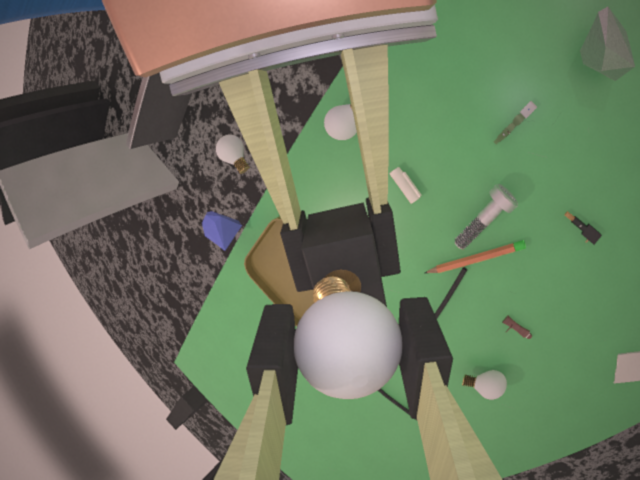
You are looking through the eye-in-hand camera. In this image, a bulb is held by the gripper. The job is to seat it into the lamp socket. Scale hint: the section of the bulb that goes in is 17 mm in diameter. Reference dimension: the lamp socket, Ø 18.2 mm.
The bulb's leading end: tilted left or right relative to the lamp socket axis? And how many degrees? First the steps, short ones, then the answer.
Leading end at (330, 292)
50 mm back along its center line: (354, 364)
If it were straight, that would be at (330, 368)
The difference has a component of 23.9 px right
At about 3.02 px/mm, that's 23.9 / 3.02 = 7.9 mm
Its back end leans asin(7.9 / 50) = 9° that way, so its leading end points left
Answer: Left, 9°

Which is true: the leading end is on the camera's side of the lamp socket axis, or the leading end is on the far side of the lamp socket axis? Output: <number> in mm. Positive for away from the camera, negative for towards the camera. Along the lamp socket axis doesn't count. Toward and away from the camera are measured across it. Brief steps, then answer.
Leading end at (330, 292), lamp socket at (341, 287)
Gap along the axis ≈ 1.4 mm
Pushed straight in, it lands at (330, 290)
Its miss has a component of 2.8 px away from the camera
Scale that way ≈ 1.91 px/mm
Offset = 2.8 / 1.91 = 1.5 mm
Answer: 1.5
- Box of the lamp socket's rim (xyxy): [321, 269, 361, 304]
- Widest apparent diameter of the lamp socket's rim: 40 px
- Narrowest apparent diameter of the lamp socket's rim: 35 px
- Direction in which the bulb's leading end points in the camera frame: [-0.14, -0.36, 0.92]
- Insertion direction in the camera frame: [0.02, -0.38, 0.93]
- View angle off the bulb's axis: 31°
